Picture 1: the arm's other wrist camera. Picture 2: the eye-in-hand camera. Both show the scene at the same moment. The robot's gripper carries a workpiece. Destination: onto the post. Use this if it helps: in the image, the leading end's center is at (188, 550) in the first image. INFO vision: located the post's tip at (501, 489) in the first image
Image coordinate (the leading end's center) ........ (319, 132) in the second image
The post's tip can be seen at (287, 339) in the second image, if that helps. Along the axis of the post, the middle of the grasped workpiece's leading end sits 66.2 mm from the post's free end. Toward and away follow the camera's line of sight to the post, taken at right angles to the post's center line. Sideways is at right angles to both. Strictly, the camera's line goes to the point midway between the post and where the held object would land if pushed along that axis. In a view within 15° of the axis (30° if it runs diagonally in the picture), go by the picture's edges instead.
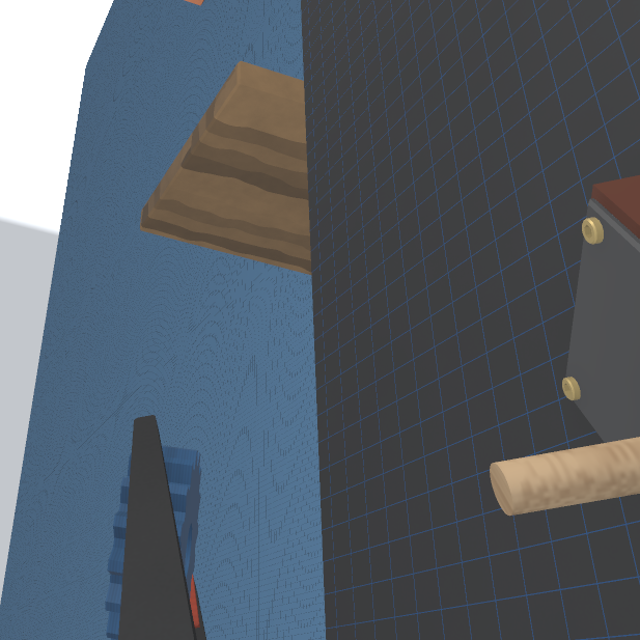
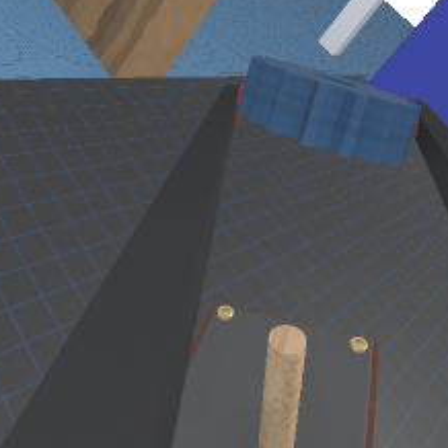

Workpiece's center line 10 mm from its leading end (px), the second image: (331, 92)
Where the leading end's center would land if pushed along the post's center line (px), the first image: (509, 494)
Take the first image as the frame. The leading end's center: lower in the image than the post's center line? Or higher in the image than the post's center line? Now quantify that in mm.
1.3 mm lower
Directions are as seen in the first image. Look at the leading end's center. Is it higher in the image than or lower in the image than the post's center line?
Lower
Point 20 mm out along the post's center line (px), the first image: (404, 505)
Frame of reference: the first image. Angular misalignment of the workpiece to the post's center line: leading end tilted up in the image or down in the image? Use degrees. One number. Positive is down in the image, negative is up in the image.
18
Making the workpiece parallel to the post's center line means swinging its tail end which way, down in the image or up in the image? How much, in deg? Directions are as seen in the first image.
18 degrees down
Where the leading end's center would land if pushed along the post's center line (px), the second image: (294, 351)
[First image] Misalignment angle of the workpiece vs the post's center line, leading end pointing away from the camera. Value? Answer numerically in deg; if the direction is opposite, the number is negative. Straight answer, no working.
-2
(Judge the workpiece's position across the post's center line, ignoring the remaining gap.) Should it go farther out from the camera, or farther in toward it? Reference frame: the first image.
Farther out from the camera, 4.3 mm.
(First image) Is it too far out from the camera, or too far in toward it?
Too far in toward the camera, 4.3 mm.
